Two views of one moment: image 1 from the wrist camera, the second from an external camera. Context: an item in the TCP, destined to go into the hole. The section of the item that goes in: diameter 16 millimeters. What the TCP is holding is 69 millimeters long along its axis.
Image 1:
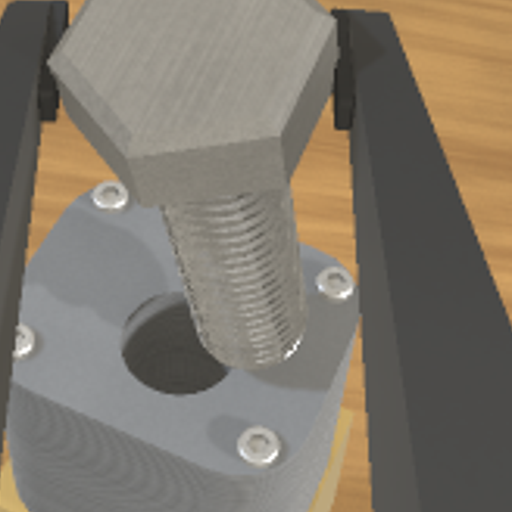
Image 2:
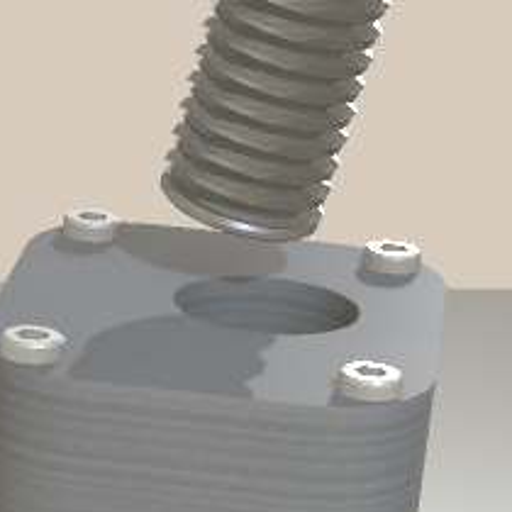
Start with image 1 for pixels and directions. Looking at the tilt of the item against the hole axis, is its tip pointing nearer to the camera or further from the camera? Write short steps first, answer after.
If it were straight, the item would be seen about 33° from end-on
It's seen about 24° from end-on
Its rear end leans 33 - 24 = 9° nearer to the camera, so its tip points further from the camera
So: Further
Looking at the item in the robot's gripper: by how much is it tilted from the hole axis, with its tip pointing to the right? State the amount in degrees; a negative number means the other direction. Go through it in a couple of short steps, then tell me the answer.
Tip at [252, 320]
50 mm back along its center line: [211, 132]
If it were straight, that would be at [277, 77]
The difference has a component of 62.7 px to the left
At about 9.02 px/mm, that's 62.7 / 9.02 = 7.0 mm
Its rear end leans asin(7.0 / 50) = 8° that way, so its tip points to the right
So: 8
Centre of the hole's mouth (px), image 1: [180, 341]
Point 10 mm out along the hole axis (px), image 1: [181, 303]
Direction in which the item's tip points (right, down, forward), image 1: [0.11, 0.57, 0.81]
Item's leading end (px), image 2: [237, 207]
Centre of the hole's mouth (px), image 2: [266, 304]
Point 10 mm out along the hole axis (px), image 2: [277, 196]
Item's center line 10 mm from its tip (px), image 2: [268, 106]
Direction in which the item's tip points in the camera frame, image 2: [-0.25, 0.79, 0.56]
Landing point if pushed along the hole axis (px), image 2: [231, 271]
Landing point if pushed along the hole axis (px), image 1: [249, 343]
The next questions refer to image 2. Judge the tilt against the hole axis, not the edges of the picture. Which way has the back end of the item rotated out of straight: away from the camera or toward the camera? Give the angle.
Toward the camera, 5°
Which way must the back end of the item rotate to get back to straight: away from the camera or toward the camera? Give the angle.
Away from the camera, 5°
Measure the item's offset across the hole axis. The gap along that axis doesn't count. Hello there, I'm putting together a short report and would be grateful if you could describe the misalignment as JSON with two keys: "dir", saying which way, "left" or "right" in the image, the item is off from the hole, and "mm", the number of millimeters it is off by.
{"dir": "left", "mm": 3.5}
